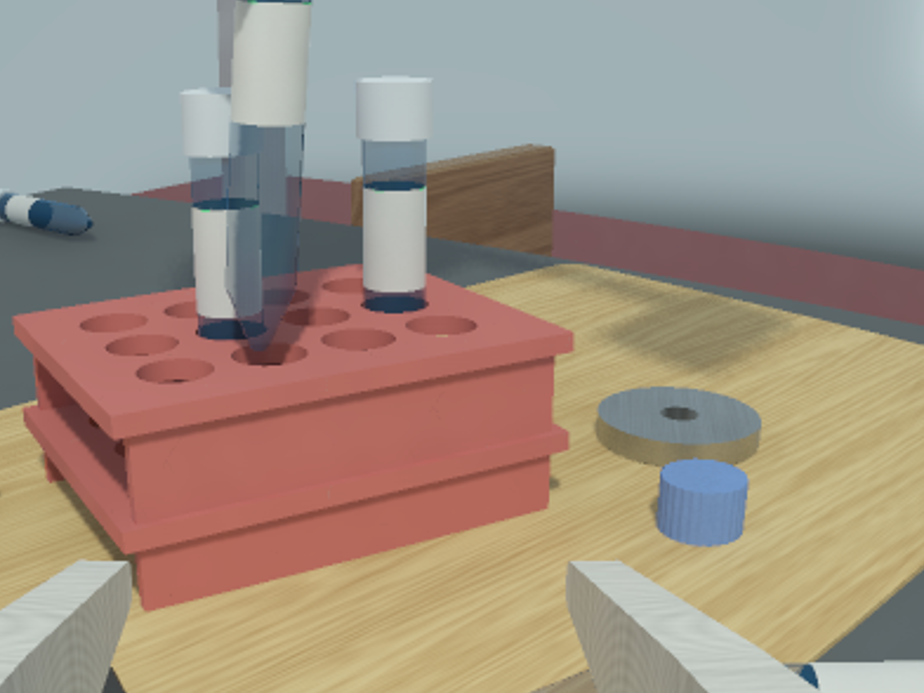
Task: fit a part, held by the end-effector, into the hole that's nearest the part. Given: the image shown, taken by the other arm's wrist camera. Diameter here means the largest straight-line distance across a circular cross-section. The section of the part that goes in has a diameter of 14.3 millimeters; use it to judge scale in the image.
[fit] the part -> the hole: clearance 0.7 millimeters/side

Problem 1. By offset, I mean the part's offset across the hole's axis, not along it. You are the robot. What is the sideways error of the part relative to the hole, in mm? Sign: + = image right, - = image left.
-2.1 mm
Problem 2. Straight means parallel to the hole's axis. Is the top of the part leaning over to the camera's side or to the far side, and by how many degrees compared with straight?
To the camera's side, 2 degrees.
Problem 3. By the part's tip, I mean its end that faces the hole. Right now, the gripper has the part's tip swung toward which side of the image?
Left
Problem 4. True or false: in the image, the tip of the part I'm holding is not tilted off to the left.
False
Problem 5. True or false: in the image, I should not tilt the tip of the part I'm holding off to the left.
True
